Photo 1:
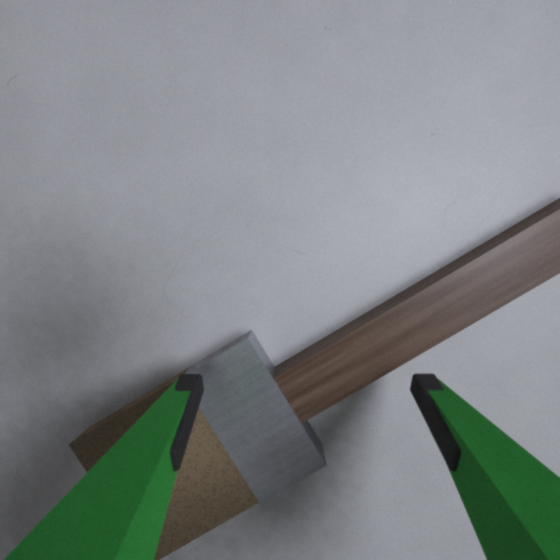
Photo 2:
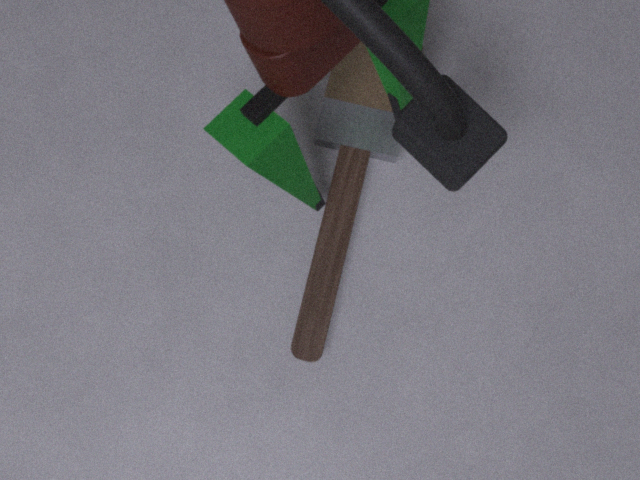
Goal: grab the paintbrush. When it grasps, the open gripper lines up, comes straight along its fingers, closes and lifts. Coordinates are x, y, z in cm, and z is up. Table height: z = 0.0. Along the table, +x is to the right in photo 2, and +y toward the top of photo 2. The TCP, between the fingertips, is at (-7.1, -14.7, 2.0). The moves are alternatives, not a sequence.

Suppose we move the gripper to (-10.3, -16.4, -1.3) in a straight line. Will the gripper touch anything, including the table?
Yes

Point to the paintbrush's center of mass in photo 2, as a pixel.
(353, 158)

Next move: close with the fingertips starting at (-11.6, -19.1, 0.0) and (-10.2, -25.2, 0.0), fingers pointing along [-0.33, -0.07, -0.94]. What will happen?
A finger hits the paintbrush on the way in.

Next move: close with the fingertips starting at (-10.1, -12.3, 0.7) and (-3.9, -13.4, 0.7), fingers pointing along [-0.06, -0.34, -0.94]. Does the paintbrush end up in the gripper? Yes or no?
Yes

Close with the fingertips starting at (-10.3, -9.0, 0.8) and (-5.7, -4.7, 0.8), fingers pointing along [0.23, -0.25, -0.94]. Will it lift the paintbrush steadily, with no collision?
No

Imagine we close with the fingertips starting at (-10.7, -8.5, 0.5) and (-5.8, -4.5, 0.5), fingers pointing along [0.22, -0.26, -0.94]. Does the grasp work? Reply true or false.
false

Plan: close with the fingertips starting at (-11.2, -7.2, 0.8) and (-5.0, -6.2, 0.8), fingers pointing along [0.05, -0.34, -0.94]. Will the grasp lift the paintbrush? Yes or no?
No

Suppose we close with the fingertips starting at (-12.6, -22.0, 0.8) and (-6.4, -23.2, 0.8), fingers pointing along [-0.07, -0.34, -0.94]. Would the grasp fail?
No
